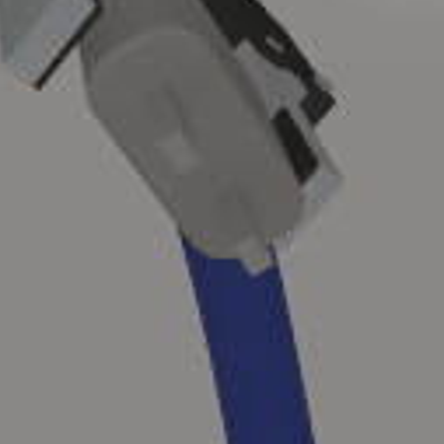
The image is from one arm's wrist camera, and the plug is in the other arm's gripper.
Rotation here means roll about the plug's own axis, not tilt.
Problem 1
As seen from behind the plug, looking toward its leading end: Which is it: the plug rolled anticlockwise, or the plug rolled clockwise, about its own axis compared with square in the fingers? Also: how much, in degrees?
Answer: anticlockwise, 20°
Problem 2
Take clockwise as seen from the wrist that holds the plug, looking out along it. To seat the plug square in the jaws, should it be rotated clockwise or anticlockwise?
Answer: clockwise
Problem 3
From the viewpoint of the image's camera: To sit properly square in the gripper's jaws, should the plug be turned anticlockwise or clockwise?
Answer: anticlockwise
